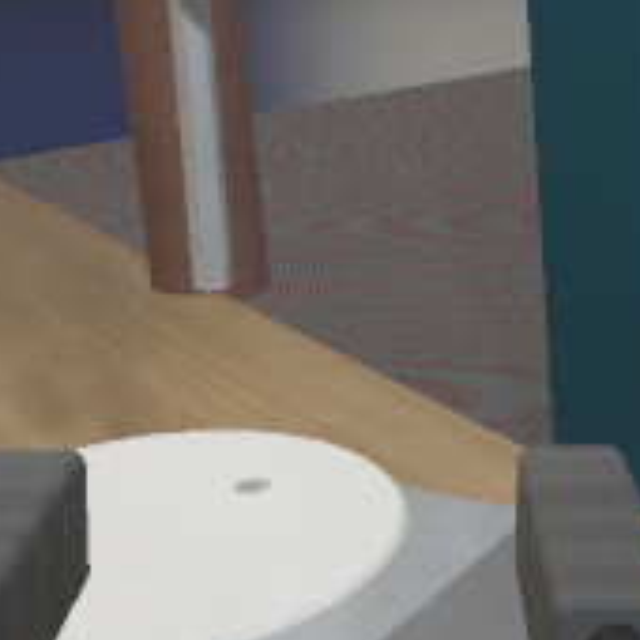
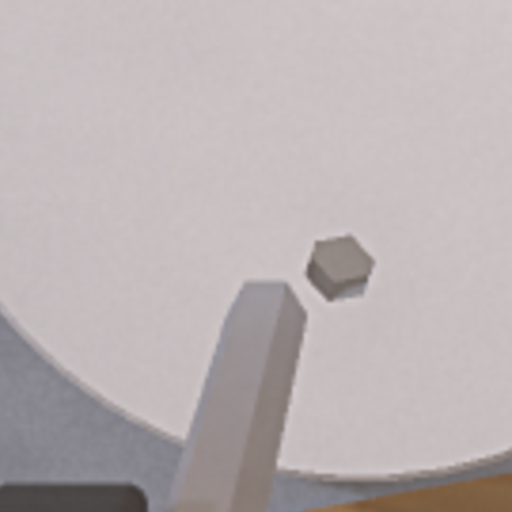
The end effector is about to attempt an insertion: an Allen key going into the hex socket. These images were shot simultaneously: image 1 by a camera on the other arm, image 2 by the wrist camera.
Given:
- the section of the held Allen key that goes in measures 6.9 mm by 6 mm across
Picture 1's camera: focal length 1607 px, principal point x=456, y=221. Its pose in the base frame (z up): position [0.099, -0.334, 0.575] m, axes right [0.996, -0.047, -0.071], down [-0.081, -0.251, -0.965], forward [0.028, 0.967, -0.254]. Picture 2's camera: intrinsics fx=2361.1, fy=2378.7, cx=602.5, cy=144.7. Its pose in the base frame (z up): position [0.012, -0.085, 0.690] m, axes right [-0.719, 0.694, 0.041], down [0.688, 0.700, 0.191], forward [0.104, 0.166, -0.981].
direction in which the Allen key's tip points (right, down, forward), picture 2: [-0.06, -0.24, 0.97]
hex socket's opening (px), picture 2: x=339, y=268
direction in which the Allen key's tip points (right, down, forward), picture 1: [0.05, 0.98, 0.21]
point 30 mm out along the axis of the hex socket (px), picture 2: x=317, y=349

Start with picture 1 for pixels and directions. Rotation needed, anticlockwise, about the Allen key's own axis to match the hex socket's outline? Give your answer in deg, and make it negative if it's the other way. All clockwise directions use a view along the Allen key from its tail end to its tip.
10.4

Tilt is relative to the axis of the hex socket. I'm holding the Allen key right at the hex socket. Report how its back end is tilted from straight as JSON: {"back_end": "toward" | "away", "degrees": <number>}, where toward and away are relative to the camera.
{"back_end": "away", "degrees": 2.4}

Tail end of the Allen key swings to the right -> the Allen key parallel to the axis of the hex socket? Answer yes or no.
no
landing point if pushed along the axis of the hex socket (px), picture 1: x=238, y=502
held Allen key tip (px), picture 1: x=213, y=287
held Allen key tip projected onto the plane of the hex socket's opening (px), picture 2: x=307, y=207
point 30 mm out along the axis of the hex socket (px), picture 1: x=235, y=333
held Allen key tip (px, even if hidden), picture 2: x=267, y=313
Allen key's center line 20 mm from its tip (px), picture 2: x=246, y=393
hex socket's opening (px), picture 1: x=252, y=485

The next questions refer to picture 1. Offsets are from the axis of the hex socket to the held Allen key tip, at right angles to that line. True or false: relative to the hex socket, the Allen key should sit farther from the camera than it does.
True

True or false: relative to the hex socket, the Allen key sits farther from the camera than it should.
False

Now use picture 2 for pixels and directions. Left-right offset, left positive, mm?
3.2 mm

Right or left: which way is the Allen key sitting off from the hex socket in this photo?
left

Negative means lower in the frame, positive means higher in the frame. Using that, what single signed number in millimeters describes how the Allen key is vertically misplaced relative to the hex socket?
+6.4 mm

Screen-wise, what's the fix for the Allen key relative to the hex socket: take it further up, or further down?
Take it further down on the screen.
